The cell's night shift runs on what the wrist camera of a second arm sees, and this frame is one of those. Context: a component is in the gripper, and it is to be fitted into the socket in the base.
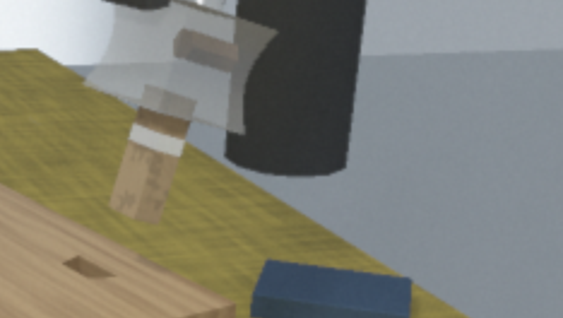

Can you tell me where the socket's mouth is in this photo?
x=86, y=268

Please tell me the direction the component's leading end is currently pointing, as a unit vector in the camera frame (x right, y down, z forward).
[-0.28, 0.94, 0.21]

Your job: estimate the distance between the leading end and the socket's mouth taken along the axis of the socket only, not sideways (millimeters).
9.7 mm

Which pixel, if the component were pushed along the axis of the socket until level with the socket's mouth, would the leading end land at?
x=126, y=269

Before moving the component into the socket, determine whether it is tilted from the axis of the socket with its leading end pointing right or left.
left

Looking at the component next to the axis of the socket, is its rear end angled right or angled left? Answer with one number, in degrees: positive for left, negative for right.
-14

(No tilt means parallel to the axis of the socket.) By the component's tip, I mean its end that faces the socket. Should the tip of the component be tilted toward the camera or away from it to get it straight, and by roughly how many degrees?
Away from the camera, 10°

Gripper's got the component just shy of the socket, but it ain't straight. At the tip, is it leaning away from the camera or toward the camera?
Toward

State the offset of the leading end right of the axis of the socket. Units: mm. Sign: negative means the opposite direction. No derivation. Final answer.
+6.8

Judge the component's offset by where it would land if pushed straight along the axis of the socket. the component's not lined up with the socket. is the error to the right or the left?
to the right

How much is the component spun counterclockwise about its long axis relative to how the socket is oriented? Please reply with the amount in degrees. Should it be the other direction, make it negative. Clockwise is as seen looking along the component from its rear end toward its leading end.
0
